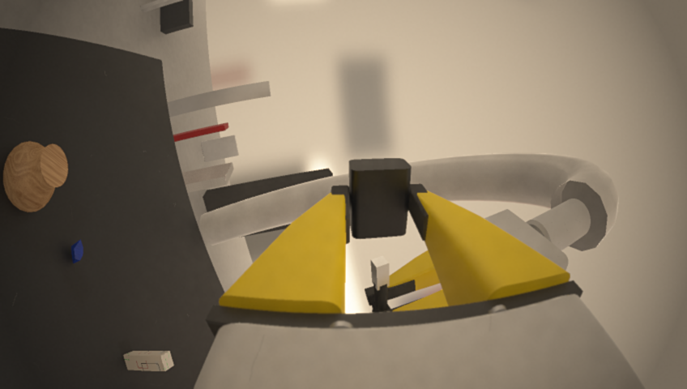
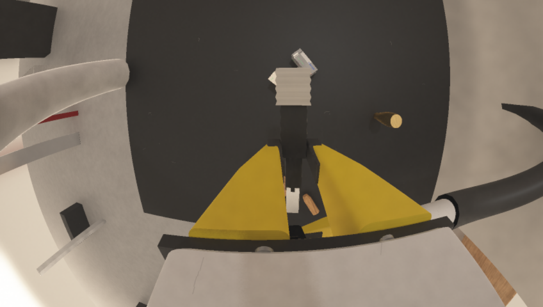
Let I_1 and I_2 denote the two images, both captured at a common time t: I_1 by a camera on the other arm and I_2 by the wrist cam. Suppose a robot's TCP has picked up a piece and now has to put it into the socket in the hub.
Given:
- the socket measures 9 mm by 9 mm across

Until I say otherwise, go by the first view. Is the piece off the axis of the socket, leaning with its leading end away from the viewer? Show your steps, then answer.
Leading end at (379, 261)
30 mm back along its center line: (380, 293)
If it were straight, that would be at (377, 295)
The difference has a component of 1.4 px away from the viewer
At about 1.02 px/mm, that's 1.4 / 1.02 = 1.4 mm
Its back end leans asin(1.4 / 30) = 3° that way, so its leading end points toward the viewer
Answer: no
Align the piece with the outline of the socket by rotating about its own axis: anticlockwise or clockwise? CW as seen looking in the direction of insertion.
anticlockwise
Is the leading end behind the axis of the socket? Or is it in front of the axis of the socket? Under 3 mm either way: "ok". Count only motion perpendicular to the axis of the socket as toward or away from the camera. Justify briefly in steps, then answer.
The first view: leading end at (379, 261), socket at (388, 226)
The second view: leading end at (292, 209), socket at (293, 239)
Let g be the gap along the axis, d the offset away from the first view's camera, and s the offset to the right in the first view
s ≈ -3.7 mm
In the first view it looks 21.8 mm out along the axis: 0.86 g - 0.51 d - 0.01 s = 21.8
In the second view it looks -1.8 mm across the axis (right is positive): -0.9 d + 0.44 s = -1.8
Solving: g = 25.4 mm, d = 0.2 mm
Answer: ok
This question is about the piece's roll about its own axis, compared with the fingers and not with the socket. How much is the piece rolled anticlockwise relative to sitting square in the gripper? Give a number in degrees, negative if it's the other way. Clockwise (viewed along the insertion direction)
-10
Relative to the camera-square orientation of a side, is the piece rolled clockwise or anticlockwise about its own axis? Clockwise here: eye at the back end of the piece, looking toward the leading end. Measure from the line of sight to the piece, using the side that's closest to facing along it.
clockwise
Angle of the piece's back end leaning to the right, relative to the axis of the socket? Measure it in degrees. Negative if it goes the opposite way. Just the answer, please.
4
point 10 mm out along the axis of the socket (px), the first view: (387, 241)
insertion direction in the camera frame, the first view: [-0.03, -0.92, -0.40]
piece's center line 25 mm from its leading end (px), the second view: (293, 179)
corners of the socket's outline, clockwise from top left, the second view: (286, 237), (297, 236), (300, 242), (288, 243)
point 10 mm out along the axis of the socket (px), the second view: (294, 229)
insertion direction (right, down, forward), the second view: [0.00, 0.98, 0.22]
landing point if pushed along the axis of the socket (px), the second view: (291, 237)
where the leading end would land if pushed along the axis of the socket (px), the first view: (381, 226)
